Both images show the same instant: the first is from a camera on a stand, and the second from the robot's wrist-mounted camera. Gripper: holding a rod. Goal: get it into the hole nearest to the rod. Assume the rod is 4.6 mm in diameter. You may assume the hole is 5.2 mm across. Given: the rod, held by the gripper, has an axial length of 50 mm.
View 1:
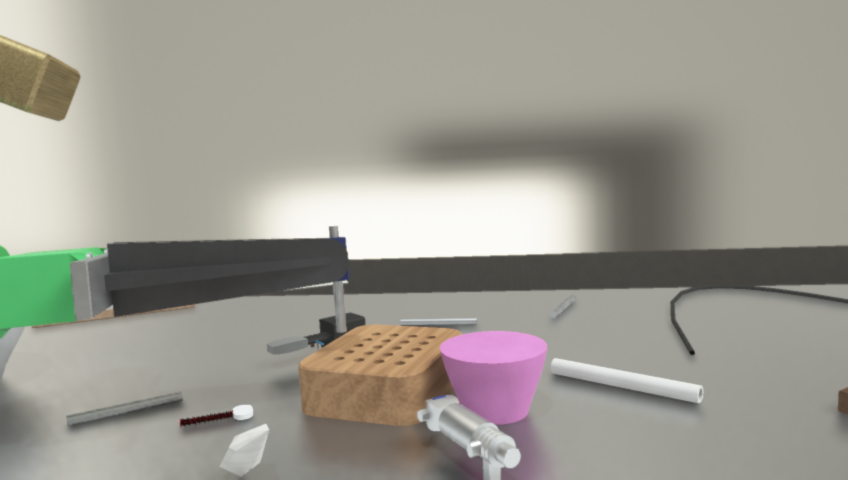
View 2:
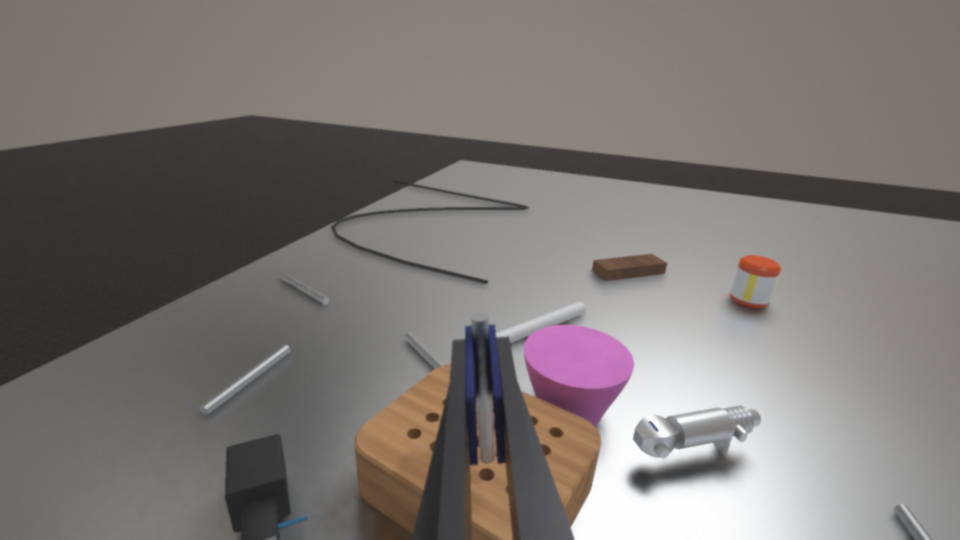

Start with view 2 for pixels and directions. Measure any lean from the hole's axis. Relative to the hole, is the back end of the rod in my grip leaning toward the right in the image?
No
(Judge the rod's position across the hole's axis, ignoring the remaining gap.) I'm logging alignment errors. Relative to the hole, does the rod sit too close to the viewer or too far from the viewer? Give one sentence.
It sits too close to the viewer.
